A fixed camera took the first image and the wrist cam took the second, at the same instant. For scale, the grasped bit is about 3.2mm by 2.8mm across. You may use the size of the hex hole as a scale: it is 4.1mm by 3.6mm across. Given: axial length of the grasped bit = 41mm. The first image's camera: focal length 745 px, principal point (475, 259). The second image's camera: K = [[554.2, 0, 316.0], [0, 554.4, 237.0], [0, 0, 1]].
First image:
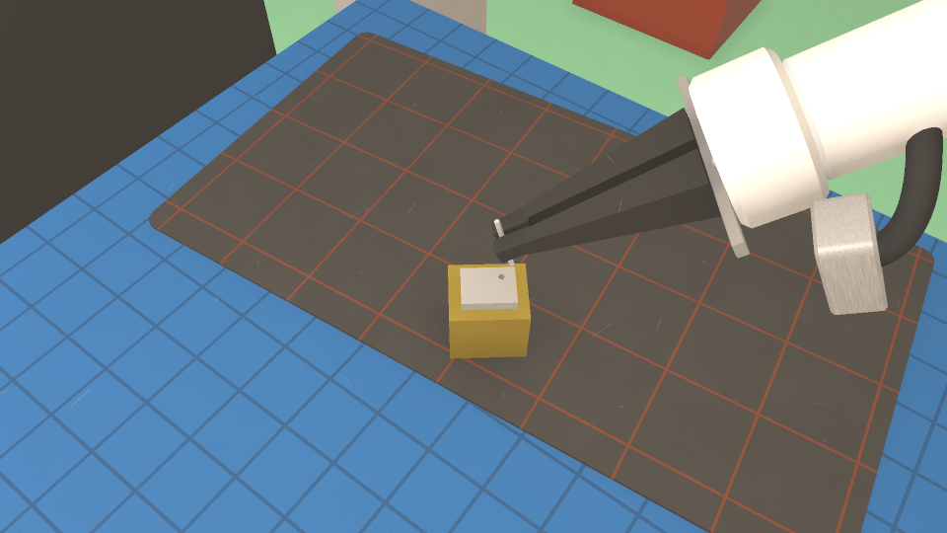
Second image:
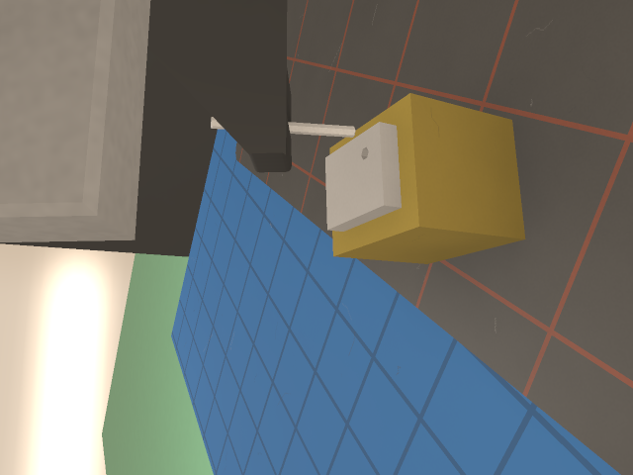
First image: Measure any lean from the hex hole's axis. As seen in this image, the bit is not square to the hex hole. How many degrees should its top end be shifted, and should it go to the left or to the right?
14.1 degrees, to the right
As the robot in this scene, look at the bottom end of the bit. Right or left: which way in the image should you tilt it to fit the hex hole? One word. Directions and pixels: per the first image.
left
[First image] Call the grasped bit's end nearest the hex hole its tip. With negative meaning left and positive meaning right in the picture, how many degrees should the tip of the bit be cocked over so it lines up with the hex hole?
-14.1°
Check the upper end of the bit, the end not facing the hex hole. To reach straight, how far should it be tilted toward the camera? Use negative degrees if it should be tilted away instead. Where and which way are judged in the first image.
-2.8°
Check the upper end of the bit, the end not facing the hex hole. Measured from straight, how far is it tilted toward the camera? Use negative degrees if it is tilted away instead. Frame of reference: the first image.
2.8°
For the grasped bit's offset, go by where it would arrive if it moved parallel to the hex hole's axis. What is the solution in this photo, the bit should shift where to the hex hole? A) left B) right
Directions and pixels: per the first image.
A
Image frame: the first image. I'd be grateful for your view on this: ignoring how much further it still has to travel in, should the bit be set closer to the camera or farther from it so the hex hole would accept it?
closer
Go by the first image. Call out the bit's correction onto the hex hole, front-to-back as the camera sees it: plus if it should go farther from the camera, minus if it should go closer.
-4 mm
